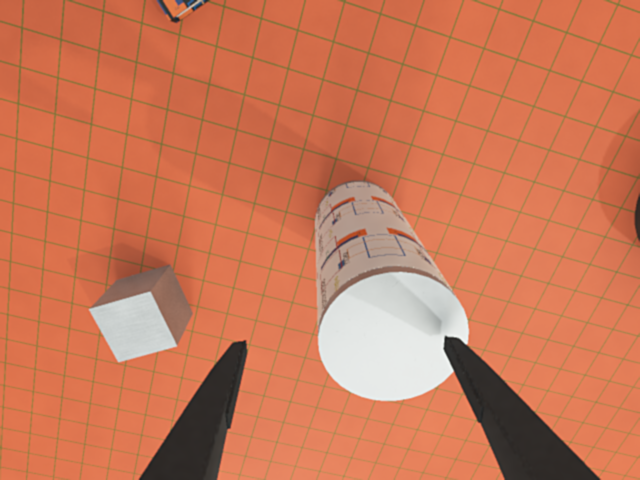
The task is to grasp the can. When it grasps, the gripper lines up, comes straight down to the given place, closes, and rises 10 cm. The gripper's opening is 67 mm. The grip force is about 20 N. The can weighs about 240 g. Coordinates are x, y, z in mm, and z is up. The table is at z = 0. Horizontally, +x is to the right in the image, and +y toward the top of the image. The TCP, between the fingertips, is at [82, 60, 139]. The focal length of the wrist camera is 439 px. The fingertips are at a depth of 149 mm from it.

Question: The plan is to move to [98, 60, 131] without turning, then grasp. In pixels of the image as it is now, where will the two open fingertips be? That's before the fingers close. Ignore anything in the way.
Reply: [296, 333] and [483, 329]

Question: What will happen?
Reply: It's held firmly, and lifts cleanly.

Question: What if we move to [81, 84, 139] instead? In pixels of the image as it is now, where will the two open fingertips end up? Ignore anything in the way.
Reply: [239, 283] and [447, 278]

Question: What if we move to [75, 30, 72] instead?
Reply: [254, 319] and [386, 316]
